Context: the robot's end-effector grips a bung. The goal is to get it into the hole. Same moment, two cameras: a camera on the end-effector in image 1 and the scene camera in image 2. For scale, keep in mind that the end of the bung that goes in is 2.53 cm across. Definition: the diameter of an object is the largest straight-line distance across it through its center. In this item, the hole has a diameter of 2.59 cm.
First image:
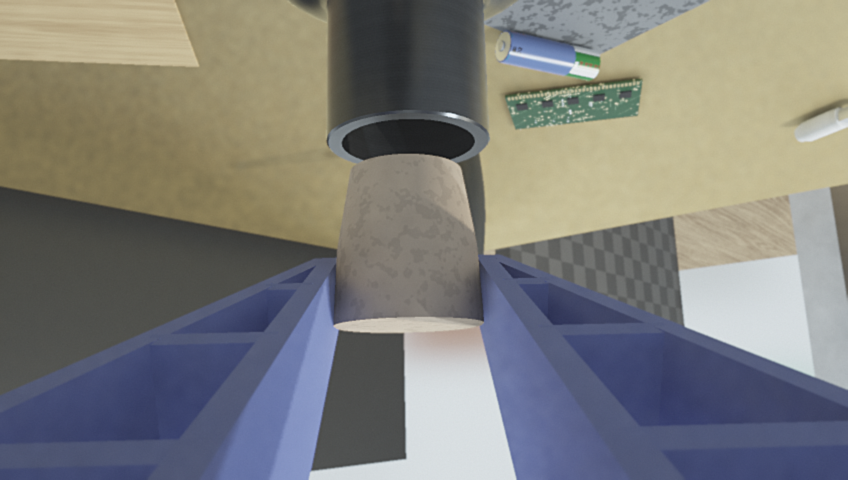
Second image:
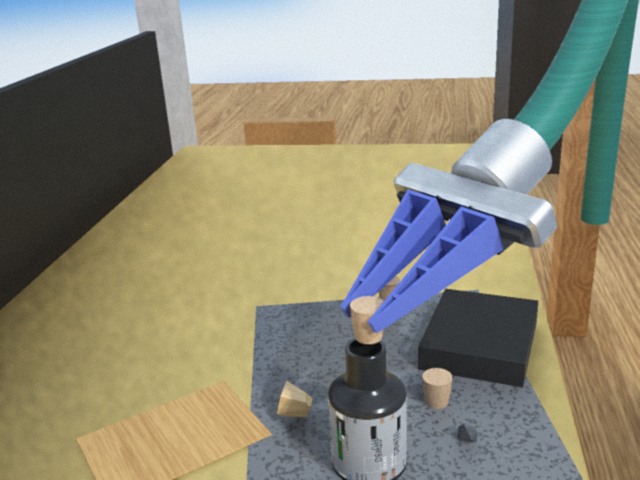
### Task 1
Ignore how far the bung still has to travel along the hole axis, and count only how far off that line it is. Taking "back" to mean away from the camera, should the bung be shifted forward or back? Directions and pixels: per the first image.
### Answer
back
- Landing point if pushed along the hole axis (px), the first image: (405, 136)
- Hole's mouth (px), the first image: (408, 144)
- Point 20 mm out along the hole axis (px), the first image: (410, 244)
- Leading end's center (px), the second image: (368, 336)
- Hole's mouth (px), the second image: (365, 347)
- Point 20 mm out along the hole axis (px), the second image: (364, 324)
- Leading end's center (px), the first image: (405, 172)
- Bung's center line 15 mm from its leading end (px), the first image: (407, 251)
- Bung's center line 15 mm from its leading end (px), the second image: (368, 320)
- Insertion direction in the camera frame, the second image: [0.05, 0.91, 0.41]
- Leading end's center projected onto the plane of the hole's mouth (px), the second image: (369, 344)

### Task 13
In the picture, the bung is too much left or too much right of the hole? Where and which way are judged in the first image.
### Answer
Too much left

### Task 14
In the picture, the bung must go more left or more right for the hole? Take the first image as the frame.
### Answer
More right
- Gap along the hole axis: 7 mm
